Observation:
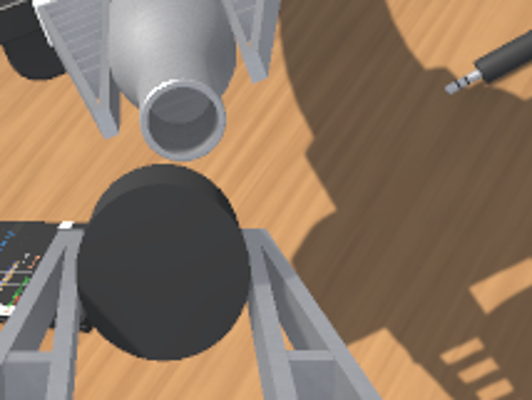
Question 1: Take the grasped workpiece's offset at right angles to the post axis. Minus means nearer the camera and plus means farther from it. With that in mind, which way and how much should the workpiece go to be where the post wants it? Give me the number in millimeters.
+2.3 mm
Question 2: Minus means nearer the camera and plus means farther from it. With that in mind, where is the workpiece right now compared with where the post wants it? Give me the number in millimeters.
-2.3 mm
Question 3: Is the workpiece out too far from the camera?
No
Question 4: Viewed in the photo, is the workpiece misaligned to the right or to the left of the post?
Left
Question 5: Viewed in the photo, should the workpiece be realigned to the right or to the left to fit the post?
Right
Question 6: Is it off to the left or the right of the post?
left
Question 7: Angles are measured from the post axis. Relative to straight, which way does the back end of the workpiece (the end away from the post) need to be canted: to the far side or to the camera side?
Far side
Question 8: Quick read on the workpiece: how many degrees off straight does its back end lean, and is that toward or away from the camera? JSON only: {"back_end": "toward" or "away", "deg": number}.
{"back_end": "toward", "deg": 14}
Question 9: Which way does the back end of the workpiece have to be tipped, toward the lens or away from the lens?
Away from the lens
